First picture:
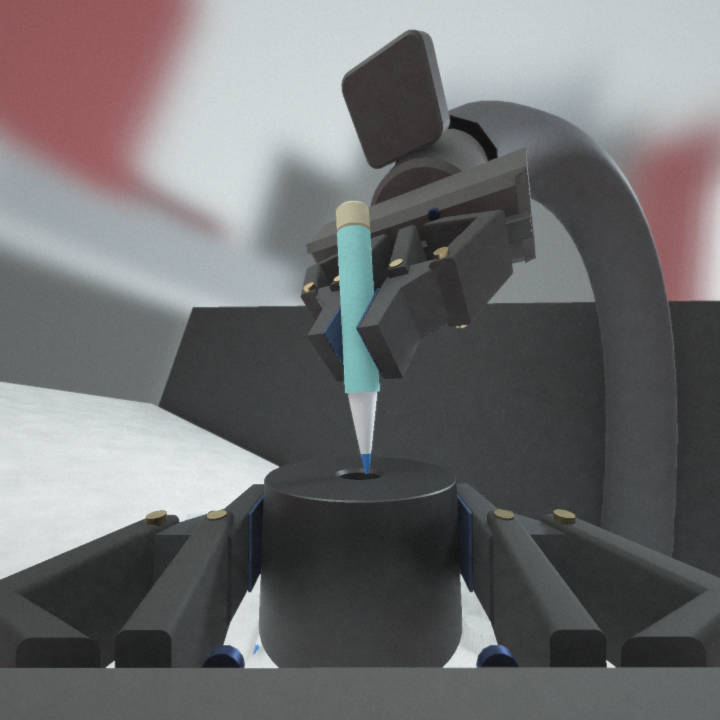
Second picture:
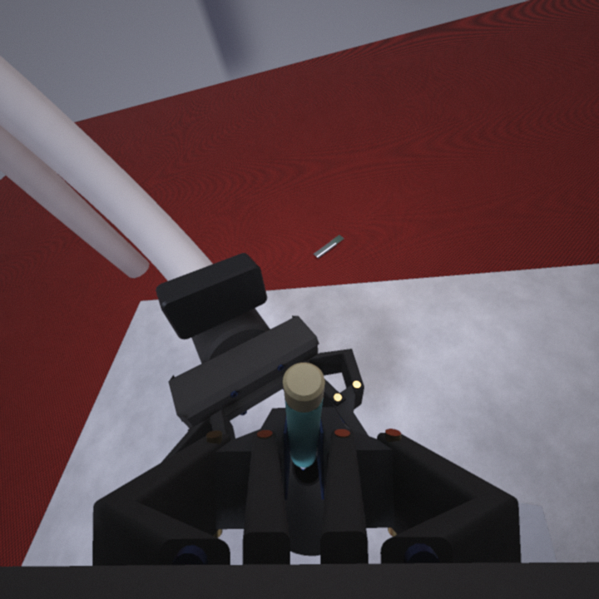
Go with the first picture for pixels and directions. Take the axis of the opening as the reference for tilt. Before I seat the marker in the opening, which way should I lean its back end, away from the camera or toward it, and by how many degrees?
Away from the camera, by 4 degrees.

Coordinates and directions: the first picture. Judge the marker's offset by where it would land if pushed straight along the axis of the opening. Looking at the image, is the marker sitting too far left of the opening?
No

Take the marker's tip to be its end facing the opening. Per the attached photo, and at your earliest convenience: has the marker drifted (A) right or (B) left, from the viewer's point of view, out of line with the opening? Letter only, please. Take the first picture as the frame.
A

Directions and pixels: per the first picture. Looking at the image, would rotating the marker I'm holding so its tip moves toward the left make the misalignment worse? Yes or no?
No
